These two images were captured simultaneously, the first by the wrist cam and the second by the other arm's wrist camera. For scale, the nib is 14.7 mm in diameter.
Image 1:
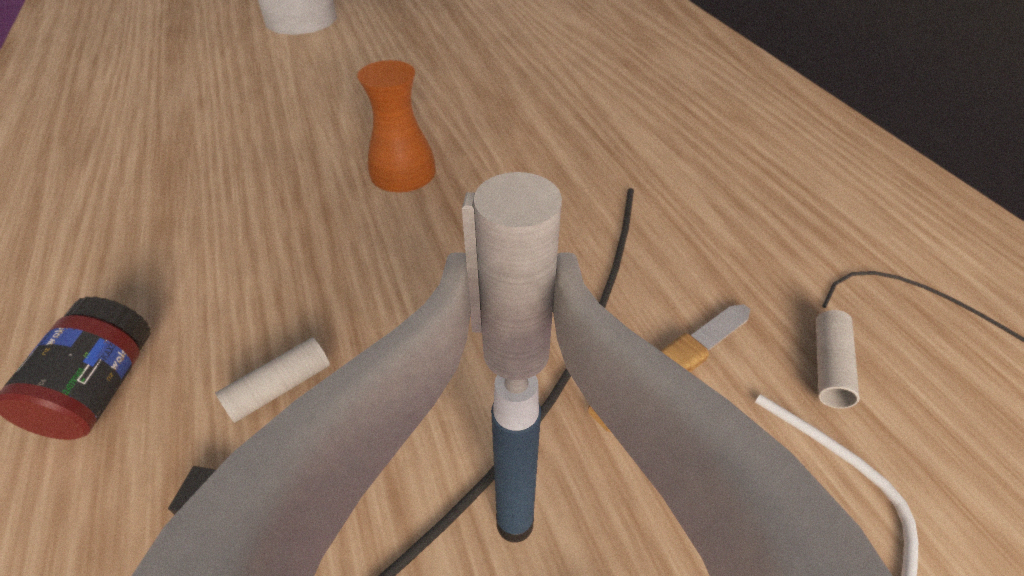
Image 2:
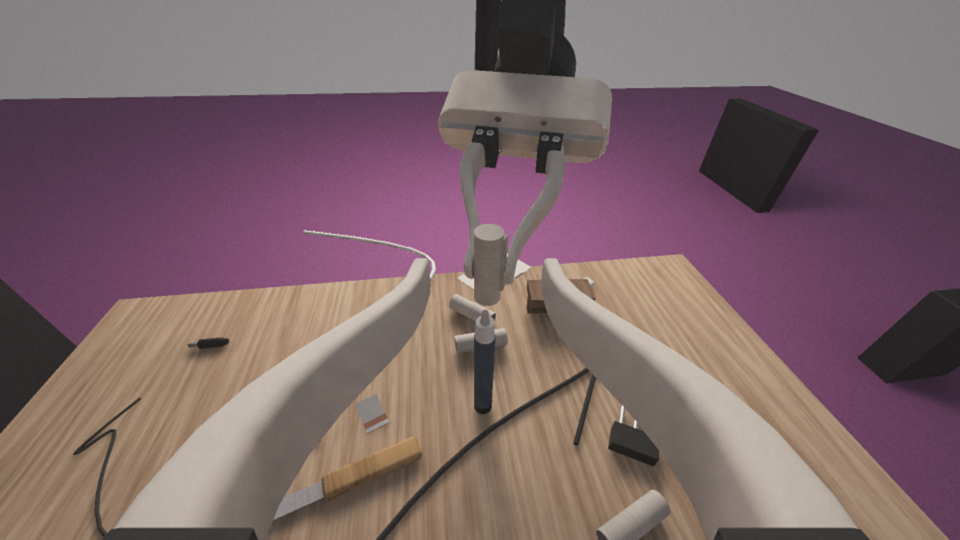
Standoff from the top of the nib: 10 mm
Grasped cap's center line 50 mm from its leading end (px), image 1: (517, 209)
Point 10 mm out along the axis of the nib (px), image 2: (485, 301)
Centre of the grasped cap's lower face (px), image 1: (516, 352)
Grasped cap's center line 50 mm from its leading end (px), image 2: (488, 236)
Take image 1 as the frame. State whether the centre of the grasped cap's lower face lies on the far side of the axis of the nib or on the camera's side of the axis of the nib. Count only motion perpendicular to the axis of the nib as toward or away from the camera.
Camera's side
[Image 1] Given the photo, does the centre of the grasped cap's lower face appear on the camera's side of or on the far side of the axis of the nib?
Camera's side
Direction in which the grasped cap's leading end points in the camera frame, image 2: [-0.02, 0.76, 0.65]
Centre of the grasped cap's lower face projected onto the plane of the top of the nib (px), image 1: (516, 374)
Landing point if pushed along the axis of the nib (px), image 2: (486, 307)
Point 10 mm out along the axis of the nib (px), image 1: (516, 342)
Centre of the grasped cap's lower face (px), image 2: (487, 297)
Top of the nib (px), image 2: (485, 311)
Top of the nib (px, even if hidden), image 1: (516, 363)
